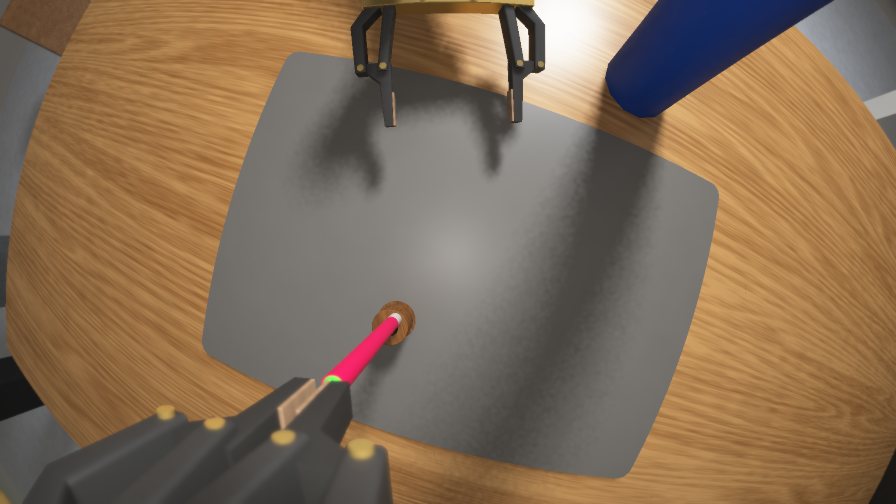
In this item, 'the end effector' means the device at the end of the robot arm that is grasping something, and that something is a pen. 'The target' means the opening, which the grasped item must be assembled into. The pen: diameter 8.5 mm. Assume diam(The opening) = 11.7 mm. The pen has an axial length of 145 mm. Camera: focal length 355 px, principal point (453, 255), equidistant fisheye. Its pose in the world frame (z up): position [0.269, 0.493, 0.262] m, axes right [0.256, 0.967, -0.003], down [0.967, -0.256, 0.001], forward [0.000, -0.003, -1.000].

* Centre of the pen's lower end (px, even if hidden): (395, 319)
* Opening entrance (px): (389, 327)
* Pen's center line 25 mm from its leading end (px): (388, 326)
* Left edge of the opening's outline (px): (381, 327)
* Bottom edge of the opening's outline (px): (389, 336)
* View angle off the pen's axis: 14°
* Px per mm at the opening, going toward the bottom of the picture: 1.5
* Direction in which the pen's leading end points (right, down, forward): [0.00, 0.00, 1.00]
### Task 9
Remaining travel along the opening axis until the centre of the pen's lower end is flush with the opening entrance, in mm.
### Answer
Hard to tell at this size: about 0 to 11 mm. A closer look would settle it.
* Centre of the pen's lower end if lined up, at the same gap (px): (389, 328)
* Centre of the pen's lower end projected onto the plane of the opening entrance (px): (395, 318)
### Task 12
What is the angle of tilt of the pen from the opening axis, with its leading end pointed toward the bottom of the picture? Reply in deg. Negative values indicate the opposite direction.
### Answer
0
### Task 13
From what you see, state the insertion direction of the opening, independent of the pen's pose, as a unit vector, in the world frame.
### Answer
[0.00, 0.00, -1.00]
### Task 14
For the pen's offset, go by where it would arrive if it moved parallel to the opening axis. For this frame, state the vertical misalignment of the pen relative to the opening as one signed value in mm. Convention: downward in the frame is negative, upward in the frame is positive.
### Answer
+6 mm
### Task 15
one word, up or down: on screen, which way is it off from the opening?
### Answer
up
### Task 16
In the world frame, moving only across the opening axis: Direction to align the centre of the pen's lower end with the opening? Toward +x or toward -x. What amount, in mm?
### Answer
+x, 5 mm
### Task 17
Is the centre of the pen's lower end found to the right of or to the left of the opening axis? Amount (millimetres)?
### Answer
Right, 4 mm
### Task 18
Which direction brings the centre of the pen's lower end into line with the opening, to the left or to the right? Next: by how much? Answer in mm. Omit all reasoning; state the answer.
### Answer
Left, 4 mm
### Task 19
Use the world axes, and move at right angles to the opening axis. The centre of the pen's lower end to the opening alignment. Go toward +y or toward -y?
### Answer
-y
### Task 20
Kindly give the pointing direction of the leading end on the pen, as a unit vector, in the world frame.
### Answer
[0.00, 0.00, -1.00]
